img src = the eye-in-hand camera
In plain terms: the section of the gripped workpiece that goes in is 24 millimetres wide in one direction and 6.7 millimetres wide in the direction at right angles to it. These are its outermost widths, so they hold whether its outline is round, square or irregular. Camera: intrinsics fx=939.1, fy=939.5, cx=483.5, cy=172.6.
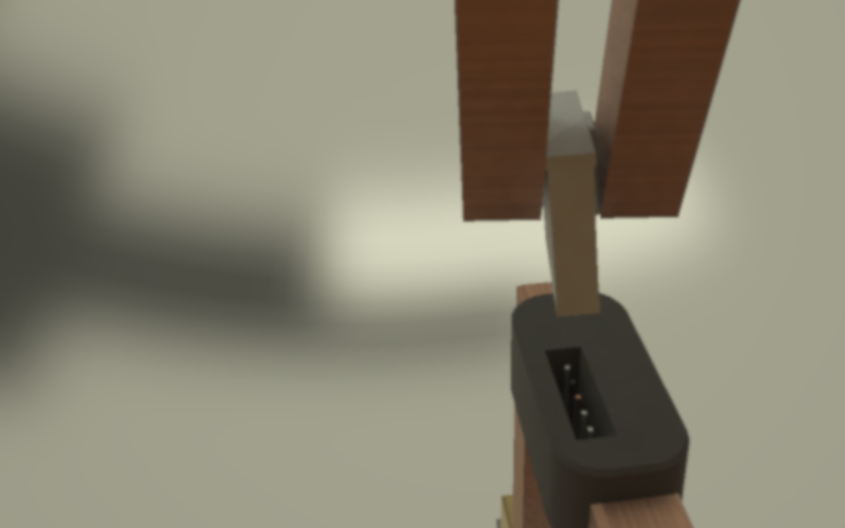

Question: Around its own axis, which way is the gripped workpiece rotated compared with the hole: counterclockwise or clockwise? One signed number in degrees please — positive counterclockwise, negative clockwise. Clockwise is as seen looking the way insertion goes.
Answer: -8
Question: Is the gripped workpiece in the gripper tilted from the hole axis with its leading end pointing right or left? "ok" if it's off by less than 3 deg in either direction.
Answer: right
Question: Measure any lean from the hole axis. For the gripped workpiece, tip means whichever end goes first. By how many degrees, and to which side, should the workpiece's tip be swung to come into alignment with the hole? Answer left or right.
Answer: 5 degrees, left
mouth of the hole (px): (578, 390)
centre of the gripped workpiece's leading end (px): (570, 275)
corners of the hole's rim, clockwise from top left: (544, 350), (581, 346), (617, 435), (575, 440)
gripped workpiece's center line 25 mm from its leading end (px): (563, 138)
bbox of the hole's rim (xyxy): [544, 346, 617, 440]
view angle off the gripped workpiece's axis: 58 deg
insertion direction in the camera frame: [0.00, 0.89, 0.46]
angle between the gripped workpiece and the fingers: 28 deg
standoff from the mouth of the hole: 24.4 mm
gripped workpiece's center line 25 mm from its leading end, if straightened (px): (577, 140)
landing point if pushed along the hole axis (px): (565, 389)
